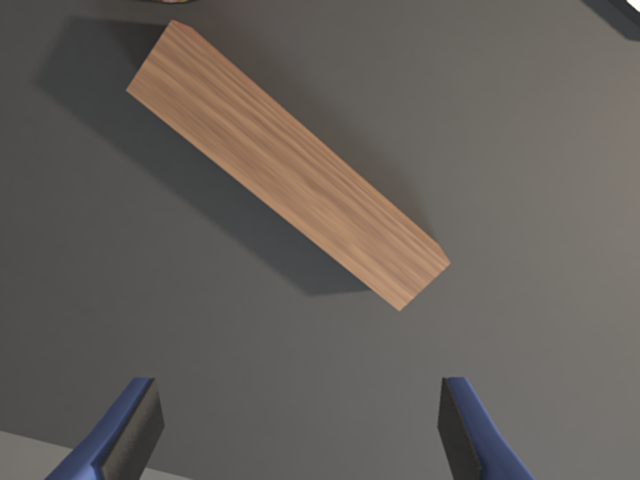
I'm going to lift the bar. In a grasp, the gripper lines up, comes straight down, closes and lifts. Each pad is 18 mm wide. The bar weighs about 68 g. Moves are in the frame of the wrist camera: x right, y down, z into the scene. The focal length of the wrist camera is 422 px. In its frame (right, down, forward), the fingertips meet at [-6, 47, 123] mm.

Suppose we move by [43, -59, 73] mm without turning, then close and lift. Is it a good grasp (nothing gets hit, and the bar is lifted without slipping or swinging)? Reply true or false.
false

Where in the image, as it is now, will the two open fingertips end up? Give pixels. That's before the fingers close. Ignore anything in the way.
[313, 215] and [488, 212]
